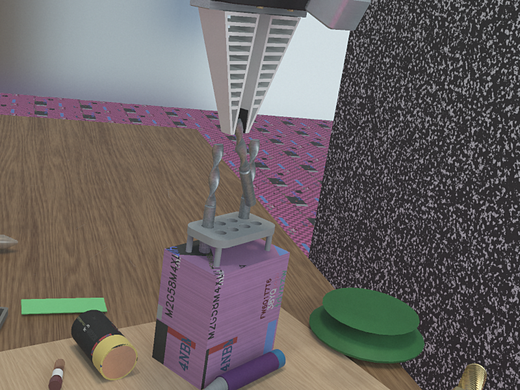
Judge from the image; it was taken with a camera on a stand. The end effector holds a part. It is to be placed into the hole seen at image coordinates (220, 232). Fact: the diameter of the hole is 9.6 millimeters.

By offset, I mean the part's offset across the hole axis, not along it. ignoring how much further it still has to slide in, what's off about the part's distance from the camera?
it's too far
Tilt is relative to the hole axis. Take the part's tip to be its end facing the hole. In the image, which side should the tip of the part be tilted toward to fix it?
Left
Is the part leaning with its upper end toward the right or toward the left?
Its upper end is leaning toward the left.
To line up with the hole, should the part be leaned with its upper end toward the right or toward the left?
Its upper end should be leaned toward the right.
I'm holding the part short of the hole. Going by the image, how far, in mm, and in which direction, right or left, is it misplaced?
21.1 mm, right
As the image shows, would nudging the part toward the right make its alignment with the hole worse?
Yes
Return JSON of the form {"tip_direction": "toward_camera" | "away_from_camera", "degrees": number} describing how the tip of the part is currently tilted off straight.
{"tip_direction": "away_from_camera", "degrees": 32}
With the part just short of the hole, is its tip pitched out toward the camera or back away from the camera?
Back away from the camera
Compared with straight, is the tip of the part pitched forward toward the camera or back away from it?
The tip is pitched back away from the camera.
